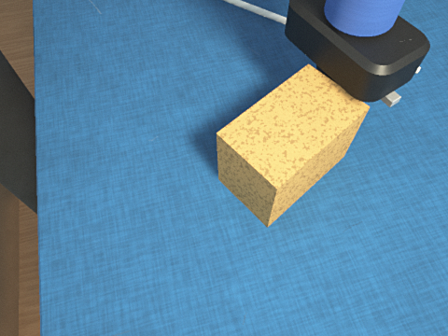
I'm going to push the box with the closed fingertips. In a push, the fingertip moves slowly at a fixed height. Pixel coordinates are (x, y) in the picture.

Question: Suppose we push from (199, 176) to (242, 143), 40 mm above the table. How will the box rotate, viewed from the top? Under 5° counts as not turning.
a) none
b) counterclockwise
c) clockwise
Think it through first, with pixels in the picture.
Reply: In the picture, it goes mostly right.
The center of mass is at (287, 146). Projected to the push's height, it's at (289, 139).
The push's line passes above the center of mass.
Pushing right, above the center of mass, turns it clockwise.
Answer: c
